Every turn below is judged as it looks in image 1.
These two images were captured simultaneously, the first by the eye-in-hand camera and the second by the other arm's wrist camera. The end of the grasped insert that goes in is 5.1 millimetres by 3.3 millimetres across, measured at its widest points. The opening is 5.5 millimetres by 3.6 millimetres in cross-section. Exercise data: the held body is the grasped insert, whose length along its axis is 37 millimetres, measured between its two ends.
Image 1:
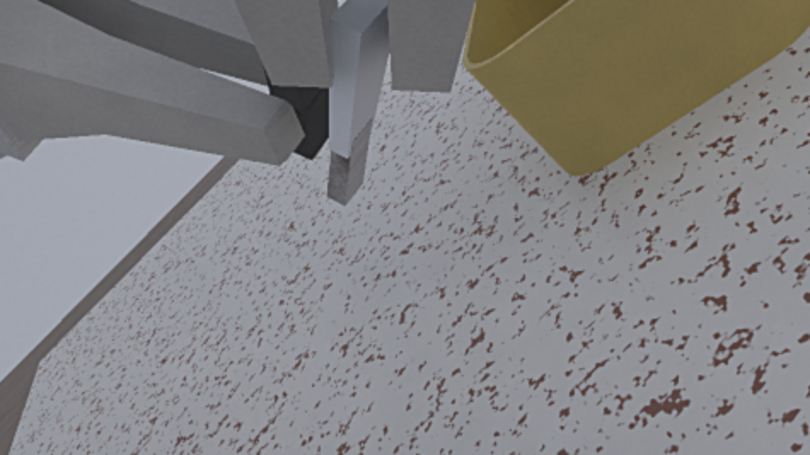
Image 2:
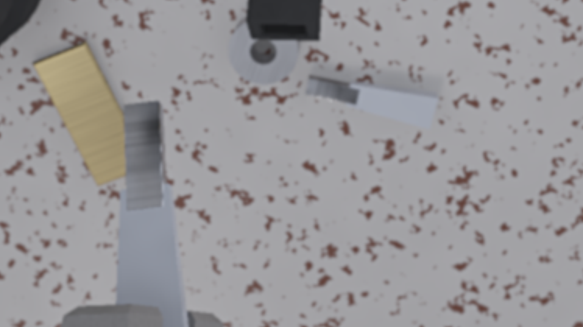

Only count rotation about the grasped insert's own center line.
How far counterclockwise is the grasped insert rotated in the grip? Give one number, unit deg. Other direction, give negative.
-26.0
